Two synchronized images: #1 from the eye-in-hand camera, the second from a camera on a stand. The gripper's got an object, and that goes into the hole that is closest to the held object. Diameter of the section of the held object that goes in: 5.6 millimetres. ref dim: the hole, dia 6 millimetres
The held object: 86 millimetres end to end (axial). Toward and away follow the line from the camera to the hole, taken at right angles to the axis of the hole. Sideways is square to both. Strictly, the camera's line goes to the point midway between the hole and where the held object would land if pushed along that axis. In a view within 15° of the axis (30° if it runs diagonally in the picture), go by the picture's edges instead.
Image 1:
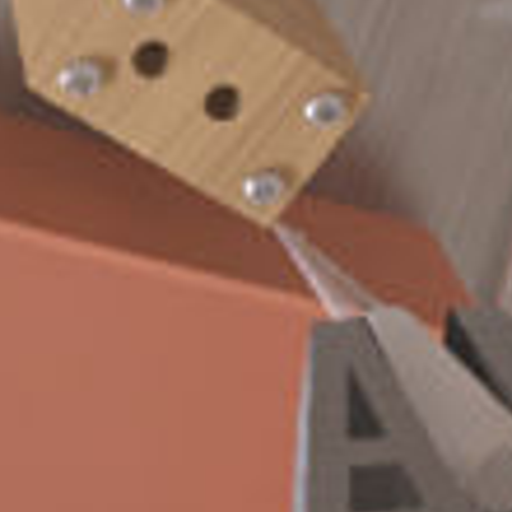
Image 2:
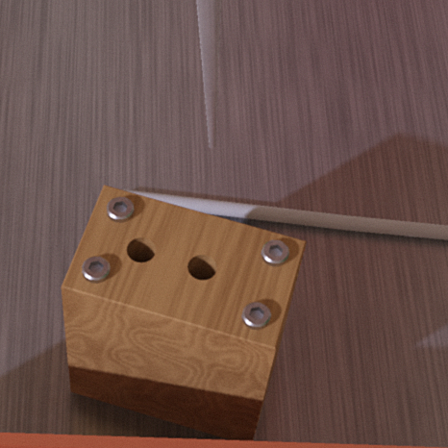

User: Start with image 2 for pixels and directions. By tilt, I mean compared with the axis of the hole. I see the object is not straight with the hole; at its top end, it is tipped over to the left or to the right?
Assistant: It is tipped to the left.
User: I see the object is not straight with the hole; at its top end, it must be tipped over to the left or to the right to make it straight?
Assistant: It must be tipped to the right.
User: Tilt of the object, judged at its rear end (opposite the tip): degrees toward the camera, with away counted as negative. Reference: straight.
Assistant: -14°
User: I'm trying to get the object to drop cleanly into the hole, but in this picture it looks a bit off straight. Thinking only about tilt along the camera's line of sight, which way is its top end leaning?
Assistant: Away from the camera
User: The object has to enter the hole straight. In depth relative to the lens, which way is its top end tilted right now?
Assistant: Away from the lens
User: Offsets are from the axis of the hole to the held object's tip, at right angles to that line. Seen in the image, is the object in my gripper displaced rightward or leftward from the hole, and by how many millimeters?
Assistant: Leftward, 0.7 mm
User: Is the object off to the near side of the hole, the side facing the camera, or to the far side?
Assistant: far
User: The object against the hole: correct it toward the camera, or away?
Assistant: toward the camera
